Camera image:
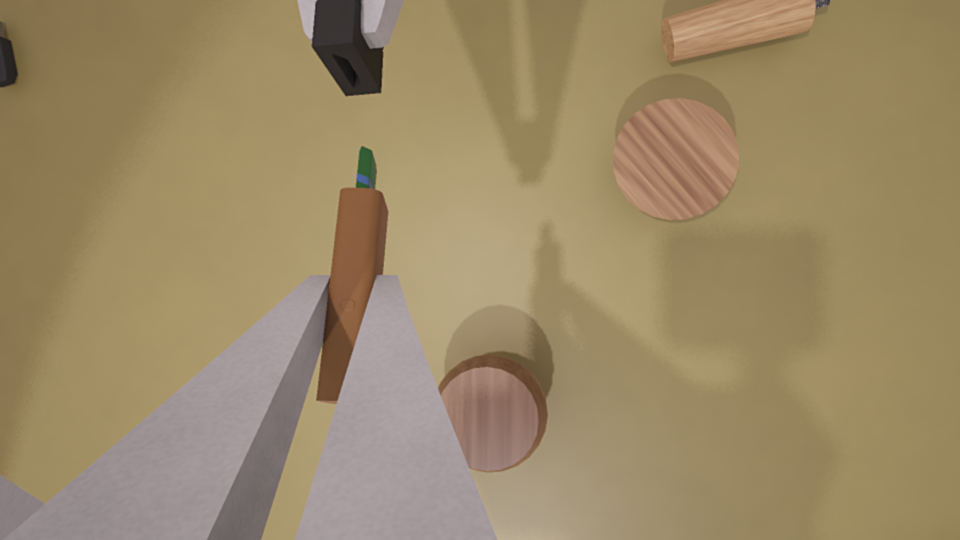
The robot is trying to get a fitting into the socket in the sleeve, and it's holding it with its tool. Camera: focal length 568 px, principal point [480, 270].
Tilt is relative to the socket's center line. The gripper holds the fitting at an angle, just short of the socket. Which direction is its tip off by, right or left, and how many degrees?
Right, 2 degrees

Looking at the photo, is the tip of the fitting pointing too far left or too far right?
It's pointing too far right.

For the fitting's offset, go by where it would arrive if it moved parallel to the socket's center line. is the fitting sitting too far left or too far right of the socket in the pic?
too far right

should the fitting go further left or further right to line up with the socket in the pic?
further left

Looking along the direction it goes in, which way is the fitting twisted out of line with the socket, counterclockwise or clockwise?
It's twisted 11° clockwise out of line.

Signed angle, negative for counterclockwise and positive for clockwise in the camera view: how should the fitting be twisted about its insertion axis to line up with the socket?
-11°
